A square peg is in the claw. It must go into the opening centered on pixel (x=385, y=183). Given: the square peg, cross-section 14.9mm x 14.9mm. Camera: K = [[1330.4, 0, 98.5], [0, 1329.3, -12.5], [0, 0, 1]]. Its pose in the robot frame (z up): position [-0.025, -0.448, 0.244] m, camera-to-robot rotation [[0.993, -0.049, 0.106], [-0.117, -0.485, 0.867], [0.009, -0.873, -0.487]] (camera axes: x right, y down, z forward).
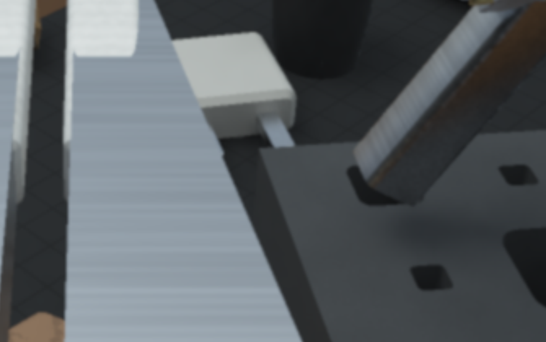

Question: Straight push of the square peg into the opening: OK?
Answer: No. Swing the square peg's tail end 29 degrees left and 11 degrees toward the camera, pivoting on its tip. Shift the square peg 18 mm away from the camera. Then guide it straight in.
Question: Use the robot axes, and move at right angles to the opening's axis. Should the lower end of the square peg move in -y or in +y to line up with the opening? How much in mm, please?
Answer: +y, 17 mm
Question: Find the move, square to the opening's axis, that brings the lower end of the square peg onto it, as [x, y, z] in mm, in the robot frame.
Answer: [7.3, 16.8, 0.0]
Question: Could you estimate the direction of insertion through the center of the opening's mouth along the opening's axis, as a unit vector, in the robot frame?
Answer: [0.00, 0.00, -1.00]
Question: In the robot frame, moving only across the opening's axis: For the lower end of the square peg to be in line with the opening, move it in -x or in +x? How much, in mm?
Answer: +x, 7 mm
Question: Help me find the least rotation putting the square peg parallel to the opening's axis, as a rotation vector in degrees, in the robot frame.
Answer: [-1, -31, 0]
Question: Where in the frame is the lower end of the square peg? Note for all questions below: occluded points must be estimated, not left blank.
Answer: (383, 177)
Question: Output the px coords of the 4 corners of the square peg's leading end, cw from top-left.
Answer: (350, 147), (398, 169), (417, 209), (367, 186)
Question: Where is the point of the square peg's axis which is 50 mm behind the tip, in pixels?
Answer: (520, 18)
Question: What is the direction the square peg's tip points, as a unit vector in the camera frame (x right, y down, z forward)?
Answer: [-0.52, 0.76, 0.38]
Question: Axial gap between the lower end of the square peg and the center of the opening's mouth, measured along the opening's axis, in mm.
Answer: 15 mm
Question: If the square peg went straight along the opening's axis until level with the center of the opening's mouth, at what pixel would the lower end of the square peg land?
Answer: (376, 228)
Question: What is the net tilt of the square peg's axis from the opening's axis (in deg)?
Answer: 31 degrees
